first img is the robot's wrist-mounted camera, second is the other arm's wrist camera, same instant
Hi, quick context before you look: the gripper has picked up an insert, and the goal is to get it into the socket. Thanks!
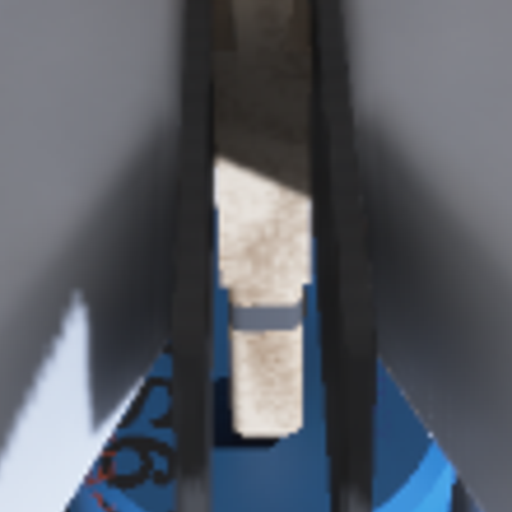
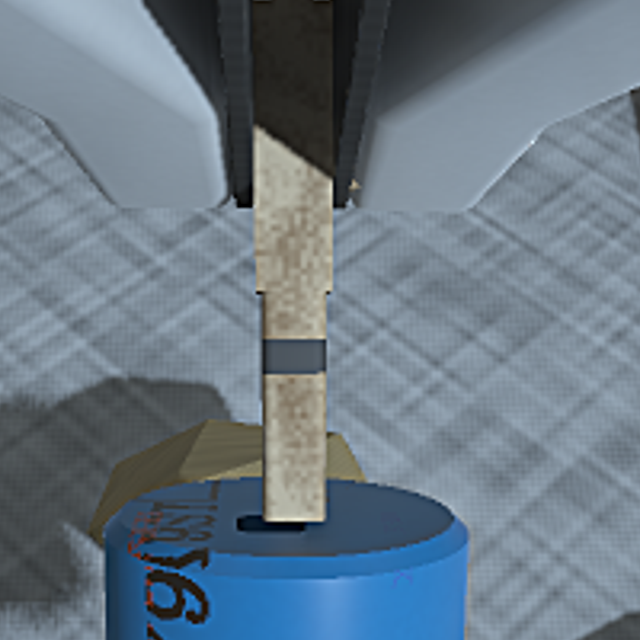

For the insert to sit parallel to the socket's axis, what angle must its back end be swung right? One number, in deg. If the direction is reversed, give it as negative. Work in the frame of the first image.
1

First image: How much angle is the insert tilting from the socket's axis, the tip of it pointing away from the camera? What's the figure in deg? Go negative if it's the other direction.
-6

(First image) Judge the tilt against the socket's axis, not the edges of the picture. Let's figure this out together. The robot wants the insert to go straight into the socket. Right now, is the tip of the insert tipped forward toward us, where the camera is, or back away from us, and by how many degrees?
Forward toward us, 6 degrees.

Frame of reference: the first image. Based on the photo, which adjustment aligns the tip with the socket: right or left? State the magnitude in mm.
Left, 1.6 mm

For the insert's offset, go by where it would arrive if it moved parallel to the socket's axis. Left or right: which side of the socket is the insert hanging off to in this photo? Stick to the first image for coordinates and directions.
right
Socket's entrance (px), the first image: (241, 413)
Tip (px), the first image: (266, 405)
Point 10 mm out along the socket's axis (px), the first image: (241, 326)
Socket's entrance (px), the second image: (271, 523)
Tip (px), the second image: (293, 517)
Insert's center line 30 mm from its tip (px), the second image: (292, 71)
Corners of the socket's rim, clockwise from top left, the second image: (237, 515), (304, 515), (306, 533), (235, 532)
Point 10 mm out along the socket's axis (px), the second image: (272, 381)
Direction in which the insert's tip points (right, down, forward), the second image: [0.00, 0.99, 0.16]
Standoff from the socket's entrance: 0.4 mm
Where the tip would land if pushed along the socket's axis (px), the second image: (293, 523)
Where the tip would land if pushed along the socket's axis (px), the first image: (266, 408)
